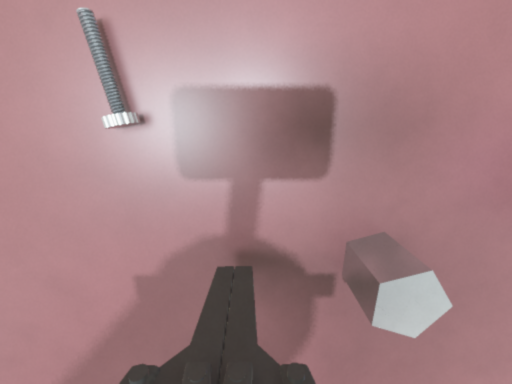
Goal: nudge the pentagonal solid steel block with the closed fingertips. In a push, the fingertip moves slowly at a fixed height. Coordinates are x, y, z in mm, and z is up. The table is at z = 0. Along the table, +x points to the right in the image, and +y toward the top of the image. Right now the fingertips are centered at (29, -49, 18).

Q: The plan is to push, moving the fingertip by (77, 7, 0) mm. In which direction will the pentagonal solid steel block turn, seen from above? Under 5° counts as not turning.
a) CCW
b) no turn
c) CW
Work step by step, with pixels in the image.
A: The push goes from (235, 277) to (395, 264).
In the image, it goes mostly right.
The center of mass is at (386, 278).
The push's line passes above the center of mass.
Pushing right, above the center of mass, turns it clockwise.
Answer: c
